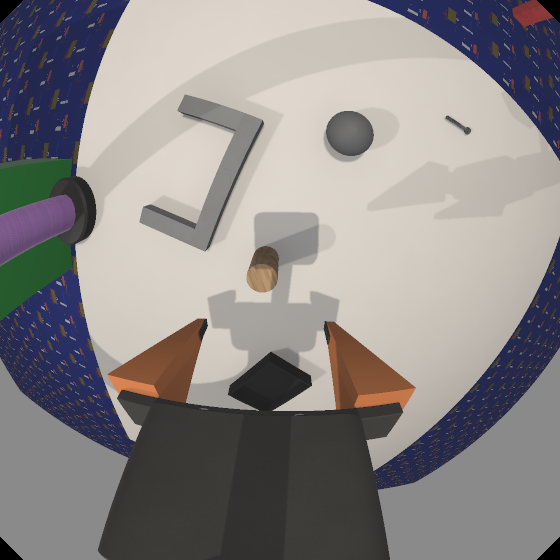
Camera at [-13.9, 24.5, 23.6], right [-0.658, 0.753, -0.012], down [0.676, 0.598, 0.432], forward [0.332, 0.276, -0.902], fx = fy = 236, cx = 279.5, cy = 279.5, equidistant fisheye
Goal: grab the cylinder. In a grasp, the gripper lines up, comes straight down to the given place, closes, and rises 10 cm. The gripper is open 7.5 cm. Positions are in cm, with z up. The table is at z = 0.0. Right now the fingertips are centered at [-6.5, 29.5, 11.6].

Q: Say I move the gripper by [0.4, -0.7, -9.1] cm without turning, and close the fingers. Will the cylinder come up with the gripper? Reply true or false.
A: true

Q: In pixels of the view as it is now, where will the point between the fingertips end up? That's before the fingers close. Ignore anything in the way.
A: [263, 266]
